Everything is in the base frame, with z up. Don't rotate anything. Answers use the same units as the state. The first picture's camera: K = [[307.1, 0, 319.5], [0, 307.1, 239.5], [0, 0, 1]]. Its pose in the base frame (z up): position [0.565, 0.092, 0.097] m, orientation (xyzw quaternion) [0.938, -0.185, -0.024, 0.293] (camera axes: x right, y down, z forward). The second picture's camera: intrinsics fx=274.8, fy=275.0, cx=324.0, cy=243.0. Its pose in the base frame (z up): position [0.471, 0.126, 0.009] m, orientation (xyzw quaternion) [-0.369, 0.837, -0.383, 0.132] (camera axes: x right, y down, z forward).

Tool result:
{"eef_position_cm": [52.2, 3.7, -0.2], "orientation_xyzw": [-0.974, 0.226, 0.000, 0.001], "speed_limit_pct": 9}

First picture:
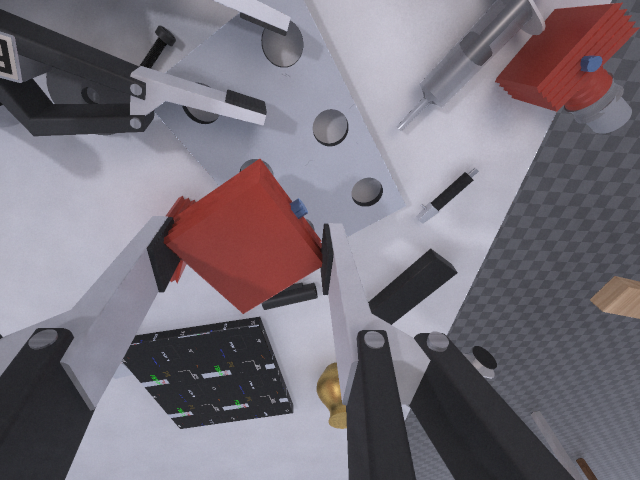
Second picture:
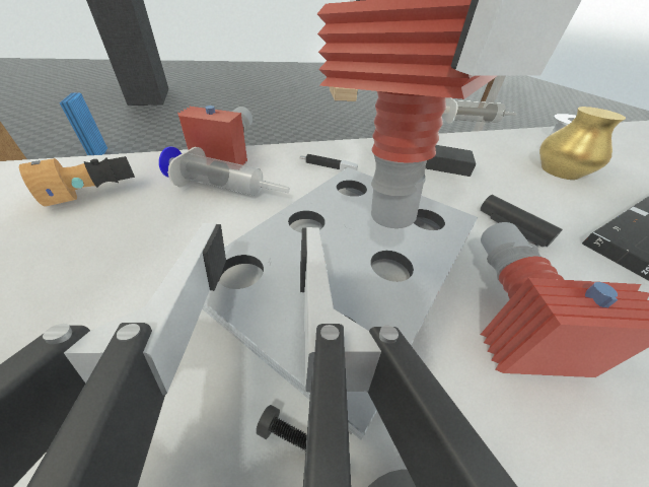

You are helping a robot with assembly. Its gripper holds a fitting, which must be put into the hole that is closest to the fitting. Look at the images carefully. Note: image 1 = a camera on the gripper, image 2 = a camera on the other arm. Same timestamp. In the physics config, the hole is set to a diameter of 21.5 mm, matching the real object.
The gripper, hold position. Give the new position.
[52.2, 3.7, -0.2]
